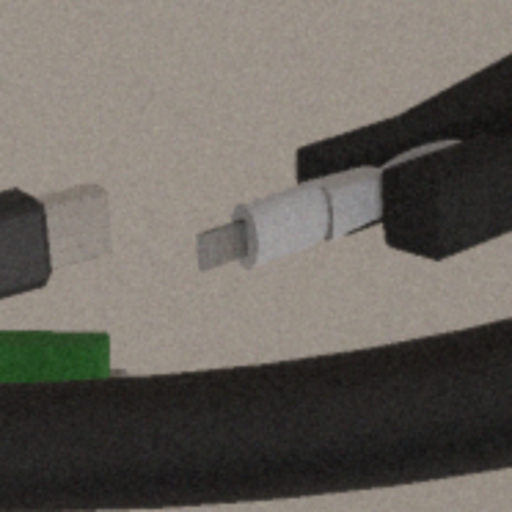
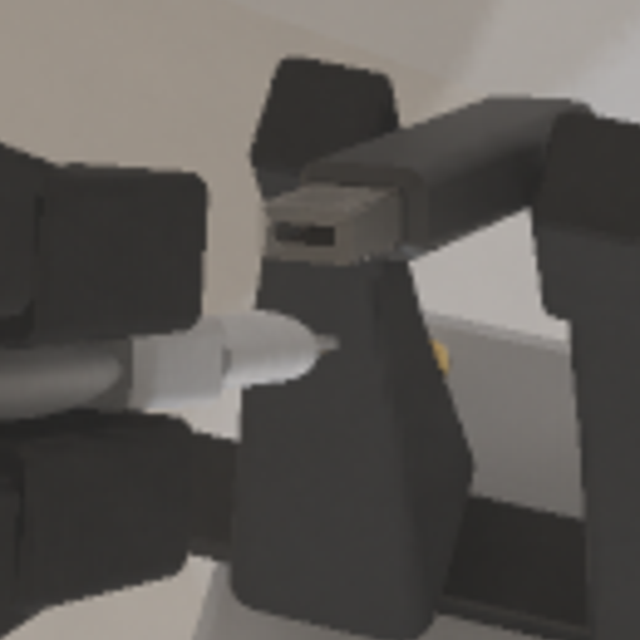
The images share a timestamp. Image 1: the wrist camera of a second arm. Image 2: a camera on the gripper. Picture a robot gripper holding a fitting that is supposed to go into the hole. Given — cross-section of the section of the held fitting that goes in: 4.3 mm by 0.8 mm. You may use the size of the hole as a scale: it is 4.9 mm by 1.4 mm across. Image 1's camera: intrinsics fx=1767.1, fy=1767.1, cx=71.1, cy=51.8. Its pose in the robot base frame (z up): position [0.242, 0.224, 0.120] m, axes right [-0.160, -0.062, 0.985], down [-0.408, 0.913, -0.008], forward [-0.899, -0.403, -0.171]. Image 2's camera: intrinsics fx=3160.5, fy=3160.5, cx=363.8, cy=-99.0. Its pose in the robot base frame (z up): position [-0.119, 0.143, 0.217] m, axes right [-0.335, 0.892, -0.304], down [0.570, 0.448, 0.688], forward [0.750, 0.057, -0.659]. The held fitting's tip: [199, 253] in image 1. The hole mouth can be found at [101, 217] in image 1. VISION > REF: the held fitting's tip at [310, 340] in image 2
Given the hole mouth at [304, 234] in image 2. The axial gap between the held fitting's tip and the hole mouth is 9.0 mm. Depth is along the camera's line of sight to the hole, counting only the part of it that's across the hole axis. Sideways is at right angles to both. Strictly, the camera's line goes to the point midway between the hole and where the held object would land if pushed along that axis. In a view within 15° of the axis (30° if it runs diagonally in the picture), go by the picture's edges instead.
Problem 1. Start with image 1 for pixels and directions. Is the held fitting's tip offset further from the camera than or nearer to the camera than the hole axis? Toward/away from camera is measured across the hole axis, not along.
Nearer

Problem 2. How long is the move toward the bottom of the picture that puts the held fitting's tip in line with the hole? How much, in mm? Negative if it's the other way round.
-6.6

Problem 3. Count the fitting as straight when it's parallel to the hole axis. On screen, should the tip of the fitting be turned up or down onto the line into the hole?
up

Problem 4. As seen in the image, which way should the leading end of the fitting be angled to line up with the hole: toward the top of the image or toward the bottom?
top

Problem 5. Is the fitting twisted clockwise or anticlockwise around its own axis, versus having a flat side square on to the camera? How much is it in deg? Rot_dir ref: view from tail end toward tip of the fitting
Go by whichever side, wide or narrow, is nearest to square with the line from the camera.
Unclear from this view: probably between 2° anticlockwise and 35° anticlockwise. I'd look again from closer, or from another side.

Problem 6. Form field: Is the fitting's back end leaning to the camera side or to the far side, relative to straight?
The back end leans 9° to the far side.

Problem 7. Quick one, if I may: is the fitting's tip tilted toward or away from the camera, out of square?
Toward
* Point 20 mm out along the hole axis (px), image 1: [253, 175]
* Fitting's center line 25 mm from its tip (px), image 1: [357, 196]
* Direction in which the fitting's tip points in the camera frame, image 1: [-0.79, 0.20, -0.58]
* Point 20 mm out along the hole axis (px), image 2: [156, 294]
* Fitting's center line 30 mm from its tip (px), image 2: [77, 370]
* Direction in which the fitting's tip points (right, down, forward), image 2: [0.43, 0.07, 0.90]
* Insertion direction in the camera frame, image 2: [0.45, -0.10, 0.89]
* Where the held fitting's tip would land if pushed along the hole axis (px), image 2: [371, 311]
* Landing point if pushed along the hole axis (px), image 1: [128, 273]
